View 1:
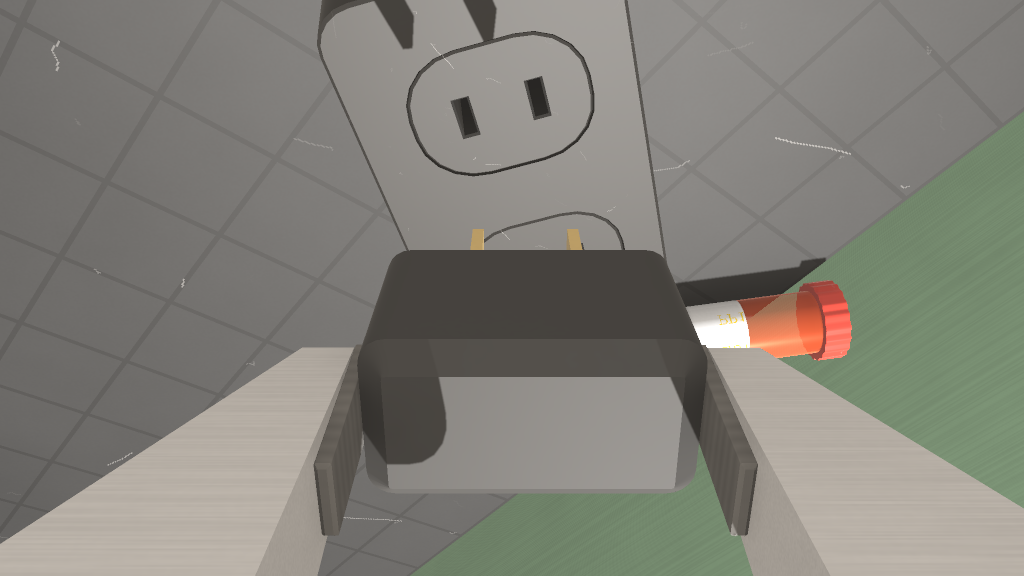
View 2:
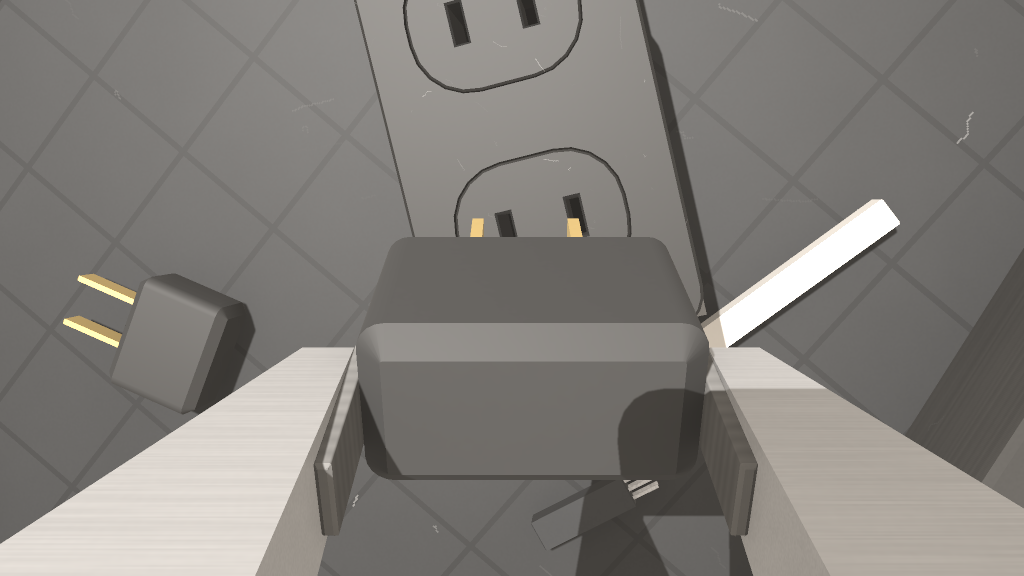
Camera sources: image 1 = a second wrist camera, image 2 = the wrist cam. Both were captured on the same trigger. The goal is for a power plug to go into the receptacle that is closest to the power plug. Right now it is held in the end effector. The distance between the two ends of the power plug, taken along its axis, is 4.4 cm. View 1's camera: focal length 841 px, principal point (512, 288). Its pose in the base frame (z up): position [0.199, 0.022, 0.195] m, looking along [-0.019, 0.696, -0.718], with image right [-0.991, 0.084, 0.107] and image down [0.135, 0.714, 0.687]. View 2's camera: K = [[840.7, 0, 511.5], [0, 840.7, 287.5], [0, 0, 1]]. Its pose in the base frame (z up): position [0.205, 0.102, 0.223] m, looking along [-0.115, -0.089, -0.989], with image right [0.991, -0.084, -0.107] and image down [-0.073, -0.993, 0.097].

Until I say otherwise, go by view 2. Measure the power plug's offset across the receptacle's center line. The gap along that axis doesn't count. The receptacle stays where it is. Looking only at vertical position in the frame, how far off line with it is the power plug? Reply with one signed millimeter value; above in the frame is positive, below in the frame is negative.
-1 mm
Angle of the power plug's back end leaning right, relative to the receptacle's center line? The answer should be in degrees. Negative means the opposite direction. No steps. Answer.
6
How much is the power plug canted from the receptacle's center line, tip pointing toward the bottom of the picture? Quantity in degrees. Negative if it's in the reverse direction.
-19
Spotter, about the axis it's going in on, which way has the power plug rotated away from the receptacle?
Clockwise
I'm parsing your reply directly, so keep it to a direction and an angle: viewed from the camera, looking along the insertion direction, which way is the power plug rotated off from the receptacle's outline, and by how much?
clockwise 15°
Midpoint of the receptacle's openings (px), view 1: (501, 108)
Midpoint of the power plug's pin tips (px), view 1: (525, 249)
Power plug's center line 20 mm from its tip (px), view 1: (527, 315)
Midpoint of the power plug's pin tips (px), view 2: (525, 239)
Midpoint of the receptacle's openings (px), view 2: (541, 224)
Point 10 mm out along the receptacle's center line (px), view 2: (537, 226)
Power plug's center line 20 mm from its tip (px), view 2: (527, 303)
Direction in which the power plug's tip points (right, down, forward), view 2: [0.00, -0.42, 0.91]
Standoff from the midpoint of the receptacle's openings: 3.8 cm
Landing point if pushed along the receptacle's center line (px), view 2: (544, 230)
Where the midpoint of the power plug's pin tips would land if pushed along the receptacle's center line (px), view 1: (498, 102)
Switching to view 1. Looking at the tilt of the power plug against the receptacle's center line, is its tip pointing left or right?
Right
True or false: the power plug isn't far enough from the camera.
True
